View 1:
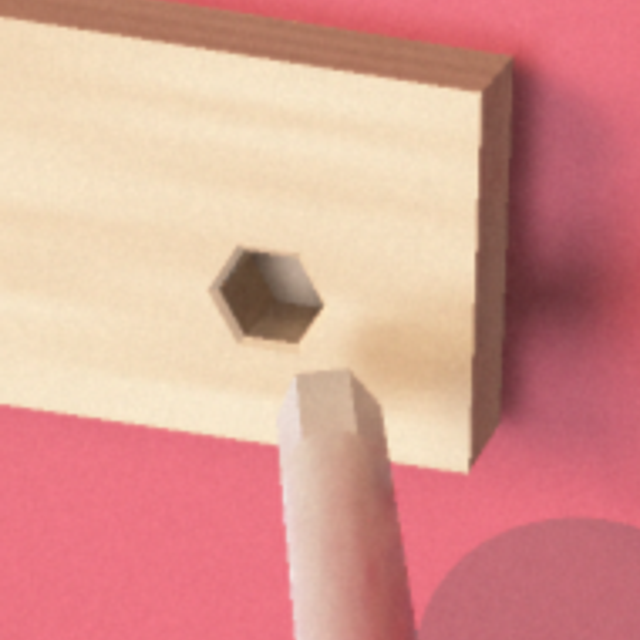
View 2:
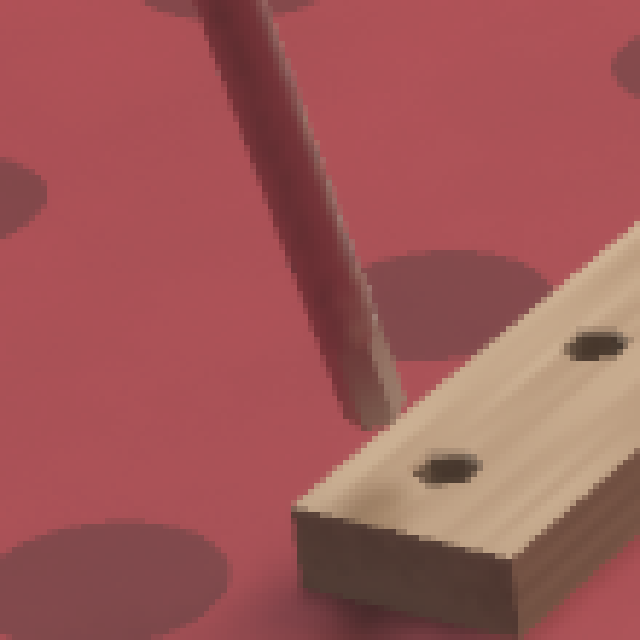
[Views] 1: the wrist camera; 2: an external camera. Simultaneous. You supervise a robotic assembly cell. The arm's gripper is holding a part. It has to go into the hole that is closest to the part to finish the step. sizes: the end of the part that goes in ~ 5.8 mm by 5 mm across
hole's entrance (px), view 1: [269, 299]
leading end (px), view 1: [328, 409]
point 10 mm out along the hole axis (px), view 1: [218, 357]
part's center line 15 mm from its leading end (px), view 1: [342, 516]
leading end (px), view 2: [376, 411]
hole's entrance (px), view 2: [445, 467]
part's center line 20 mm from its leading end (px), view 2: [317, 246]
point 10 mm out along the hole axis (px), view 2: [435, 369]
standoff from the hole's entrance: 7.8 mm
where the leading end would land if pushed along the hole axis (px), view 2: [384, 488]
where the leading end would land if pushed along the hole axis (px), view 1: [364, 363]

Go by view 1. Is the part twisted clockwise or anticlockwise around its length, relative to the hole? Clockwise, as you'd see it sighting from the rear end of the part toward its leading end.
anticlockwise

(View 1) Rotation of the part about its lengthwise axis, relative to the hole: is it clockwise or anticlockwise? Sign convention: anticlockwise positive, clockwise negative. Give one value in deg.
10

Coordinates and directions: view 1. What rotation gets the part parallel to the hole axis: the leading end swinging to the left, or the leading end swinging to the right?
right

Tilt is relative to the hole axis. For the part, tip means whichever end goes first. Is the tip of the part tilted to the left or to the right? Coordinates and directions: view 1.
The tip is tilted to the left.

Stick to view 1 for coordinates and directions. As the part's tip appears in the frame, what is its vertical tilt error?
Tip tilted up

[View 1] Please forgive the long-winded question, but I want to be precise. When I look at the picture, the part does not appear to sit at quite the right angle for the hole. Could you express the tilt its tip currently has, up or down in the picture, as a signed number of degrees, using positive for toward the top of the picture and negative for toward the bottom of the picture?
+3°

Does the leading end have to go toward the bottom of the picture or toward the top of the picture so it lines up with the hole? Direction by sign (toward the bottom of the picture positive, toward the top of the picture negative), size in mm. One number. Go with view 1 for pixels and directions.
-3.9

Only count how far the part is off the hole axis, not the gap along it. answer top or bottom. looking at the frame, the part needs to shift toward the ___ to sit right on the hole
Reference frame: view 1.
top

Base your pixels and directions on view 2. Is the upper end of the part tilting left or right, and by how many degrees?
Left, 10 degrees

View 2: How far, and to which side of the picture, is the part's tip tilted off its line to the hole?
10° to the right
